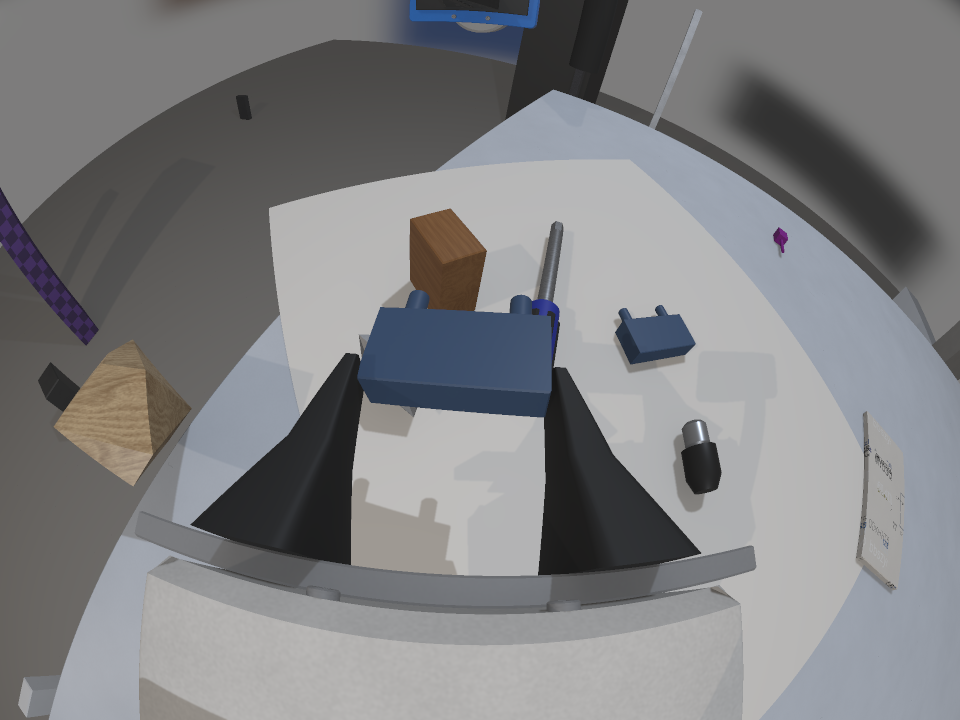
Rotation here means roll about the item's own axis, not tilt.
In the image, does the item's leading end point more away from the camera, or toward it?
Away
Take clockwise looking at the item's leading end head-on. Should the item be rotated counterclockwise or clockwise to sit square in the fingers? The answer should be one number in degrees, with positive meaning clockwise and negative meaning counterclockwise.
-7
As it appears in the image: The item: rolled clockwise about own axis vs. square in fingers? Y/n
No
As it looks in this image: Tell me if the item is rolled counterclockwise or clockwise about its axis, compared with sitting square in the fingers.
Counterclockwise
